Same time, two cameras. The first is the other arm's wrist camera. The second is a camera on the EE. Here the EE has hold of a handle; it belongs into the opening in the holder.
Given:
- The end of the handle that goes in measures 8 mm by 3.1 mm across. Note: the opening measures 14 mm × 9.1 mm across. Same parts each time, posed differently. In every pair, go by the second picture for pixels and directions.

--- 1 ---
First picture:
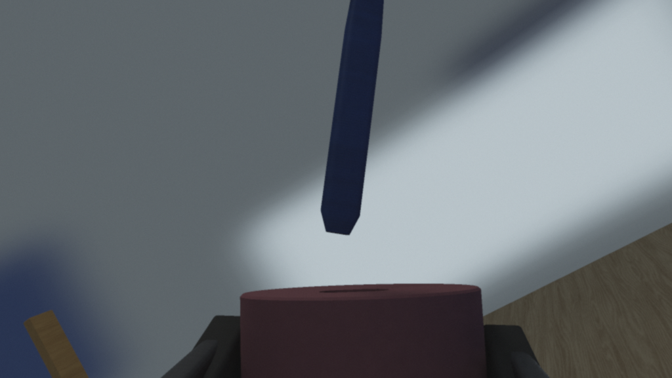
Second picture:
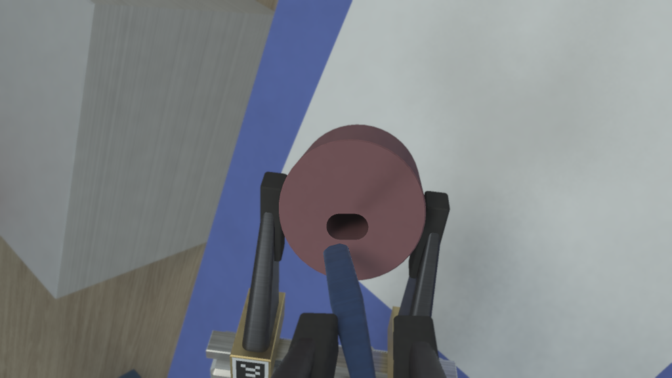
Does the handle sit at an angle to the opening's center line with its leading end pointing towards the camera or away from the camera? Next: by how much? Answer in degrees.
away, 5°
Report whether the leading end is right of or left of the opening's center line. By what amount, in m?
left, 0.0021 m
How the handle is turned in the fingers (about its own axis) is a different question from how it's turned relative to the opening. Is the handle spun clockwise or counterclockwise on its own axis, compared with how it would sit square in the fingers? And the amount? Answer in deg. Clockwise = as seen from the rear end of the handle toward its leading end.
counterclockwise, 13°
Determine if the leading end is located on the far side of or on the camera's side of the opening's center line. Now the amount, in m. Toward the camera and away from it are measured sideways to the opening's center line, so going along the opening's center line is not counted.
far side, 0.0038 m
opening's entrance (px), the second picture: (347, 226)

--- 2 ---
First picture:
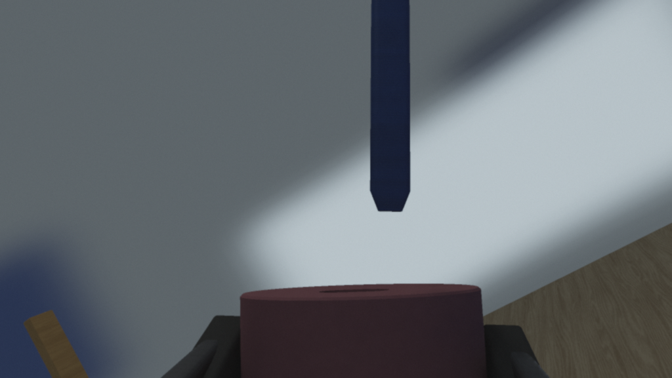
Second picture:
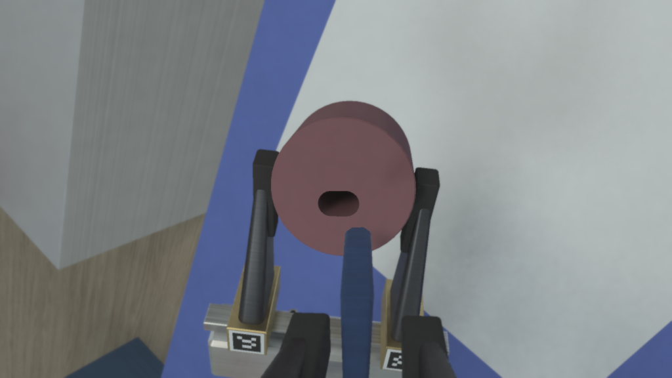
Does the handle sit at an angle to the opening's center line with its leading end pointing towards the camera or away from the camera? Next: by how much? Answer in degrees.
away, 1°
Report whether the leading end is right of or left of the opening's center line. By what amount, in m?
right, 0.0079 m
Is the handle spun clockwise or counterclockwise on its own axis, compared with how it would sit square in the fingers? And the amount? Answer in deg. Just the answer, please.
0°
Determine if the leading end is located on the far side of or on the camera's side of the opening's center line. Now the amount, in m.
far side, 0.0017 m
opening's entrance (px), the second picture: (338, 203)

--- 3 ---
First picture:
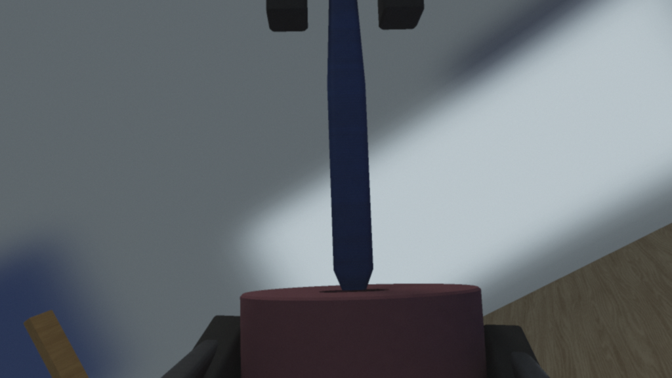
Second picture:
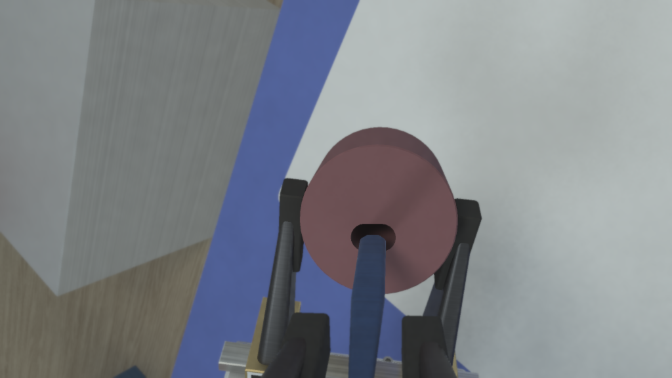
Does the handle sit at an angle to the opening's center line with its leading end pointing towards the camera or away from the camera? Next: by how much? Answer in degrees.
0°
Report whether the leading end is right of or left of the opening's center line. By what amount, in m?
0.0000 m
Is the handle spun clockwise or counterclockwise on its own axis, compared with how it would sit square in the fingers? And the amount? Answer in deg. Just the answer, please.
0°
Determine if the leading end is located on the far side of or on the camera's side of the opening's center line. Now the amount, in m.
0.0000 m
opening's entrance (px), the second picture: (373, 237)

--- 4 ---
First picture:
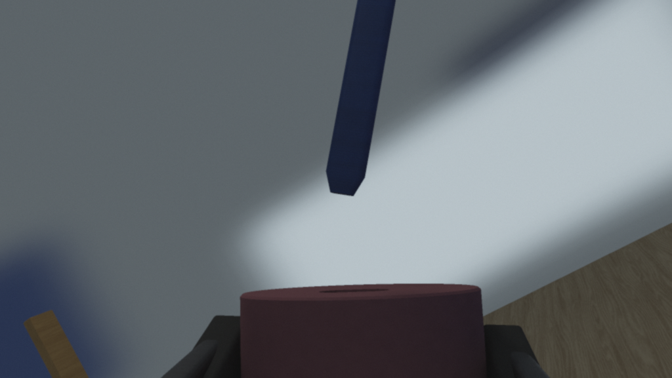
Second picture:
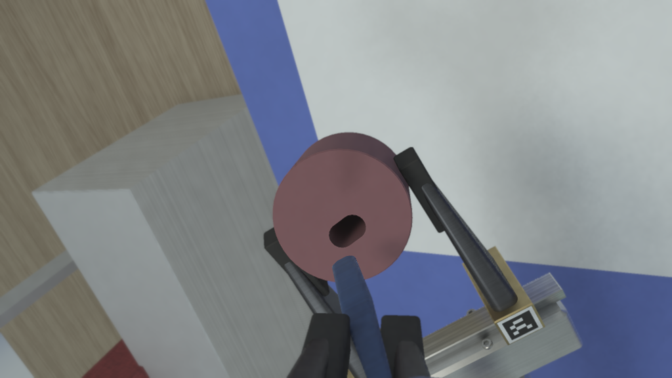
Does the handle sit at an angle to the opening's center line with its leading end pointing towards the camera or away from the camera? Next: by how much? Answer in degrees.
away, 10°
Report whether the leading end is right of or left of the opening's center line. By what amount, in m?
right, 0.0008 m
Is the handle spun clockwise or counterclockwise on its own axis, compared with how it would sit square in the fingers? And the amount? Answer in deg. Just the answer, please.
counterclockwise, 26°
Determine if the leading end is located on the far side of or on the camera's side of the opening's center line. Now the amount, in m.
far side, 0.0031 m
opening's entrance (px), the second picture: (347, 231)

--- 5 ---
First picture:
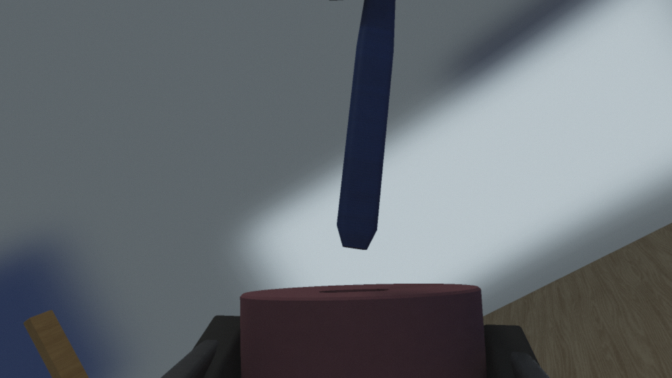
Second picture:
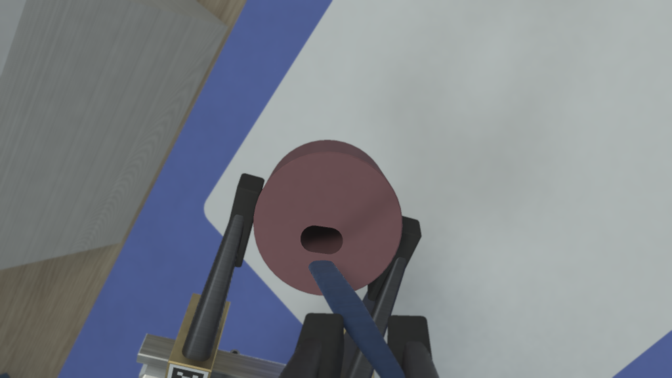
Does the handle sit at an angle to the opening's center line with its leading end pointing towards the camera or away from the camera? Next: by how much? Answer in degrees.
away, 5°
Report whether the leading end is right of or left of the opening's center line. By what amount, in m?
left, 0.0006 m
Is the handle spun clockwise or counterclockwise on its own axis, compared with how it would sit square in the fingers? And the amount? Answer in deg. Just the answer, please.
counterclockwise, 1°
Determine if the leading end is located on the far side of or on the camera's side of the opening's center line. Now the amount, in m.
far side, 0.0052 m
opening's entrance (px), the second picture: (321, 239)

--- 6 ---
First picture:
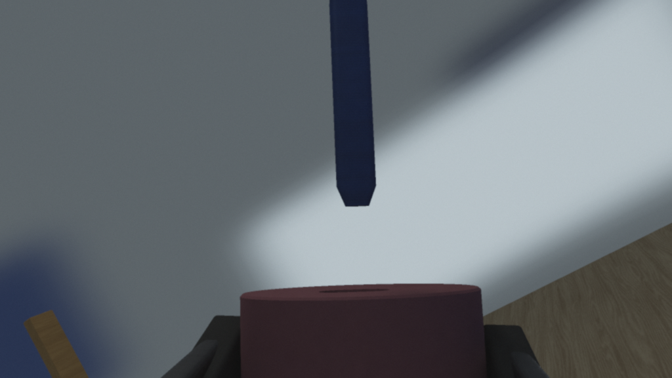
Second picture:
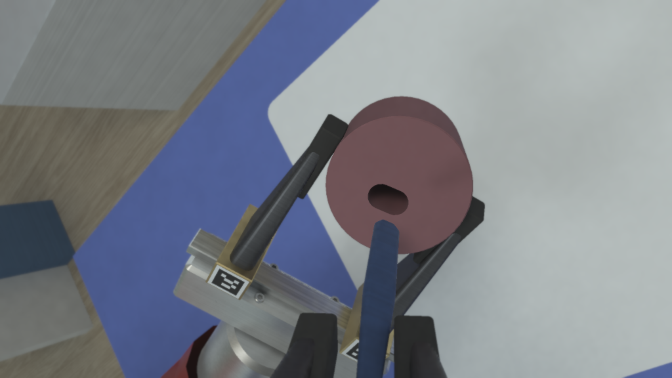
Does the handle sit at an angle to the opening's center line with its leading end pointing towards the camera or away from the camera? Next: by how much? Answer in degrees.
0°
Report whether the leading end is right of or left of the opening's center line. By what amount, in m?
right, 0.0006 m
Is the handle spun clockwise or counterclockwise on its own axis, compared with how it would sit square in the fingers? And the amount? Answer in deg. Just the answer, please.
clockwise, 24°
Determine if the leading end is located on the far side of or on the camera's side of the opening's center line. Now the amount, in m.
far side, 0.0017 m
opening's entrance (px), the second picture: (388, 199)
